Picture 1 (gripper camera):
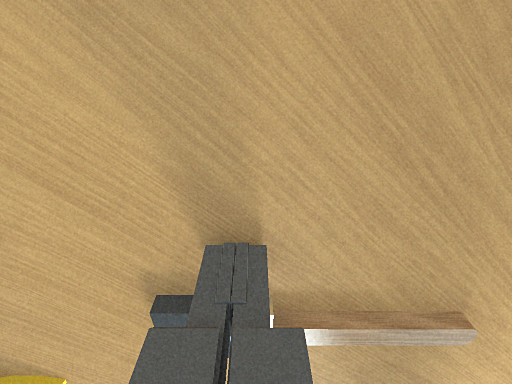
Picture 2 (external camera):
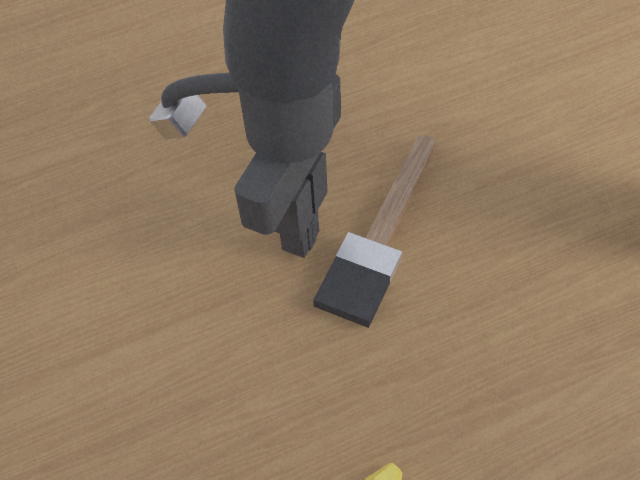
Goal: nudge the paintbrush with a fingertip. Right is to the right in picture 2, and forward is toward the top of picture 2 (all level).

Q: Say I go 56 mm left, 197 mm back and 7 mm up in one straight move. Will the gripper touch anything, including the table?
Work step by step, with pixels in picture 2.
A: Path of the gripper's tip: (300, 240) to (219, 465)
Height above the table: 5 mm to 12 mm
Nothing is in the way.
Answer: No.
